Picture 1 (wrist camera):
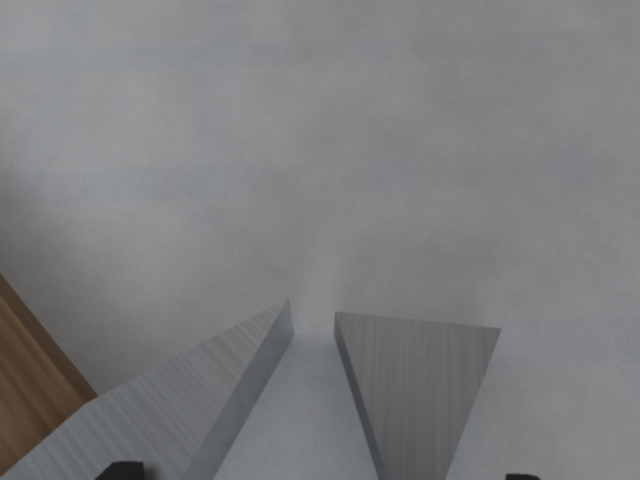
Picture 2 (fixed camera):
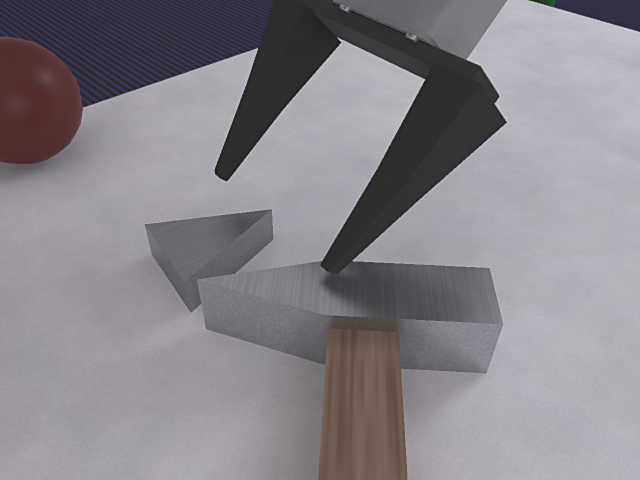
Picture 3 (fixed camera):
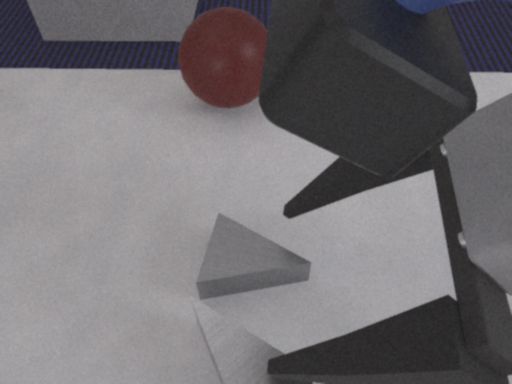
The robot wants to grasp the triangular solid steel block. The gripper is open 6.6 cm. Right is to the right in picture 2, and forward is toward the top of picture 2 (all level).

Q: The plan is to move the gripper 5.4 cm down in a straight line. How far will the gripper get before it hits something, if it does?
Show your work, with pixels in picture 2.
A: Path of the gripper's tip: (268, 219) to (274, 313)
Height above the table: 2.9 cm to -2.4 cm
After 0.3 cm, a finger hits the hammer at (326, 272).
Answer: About 0.3 cm
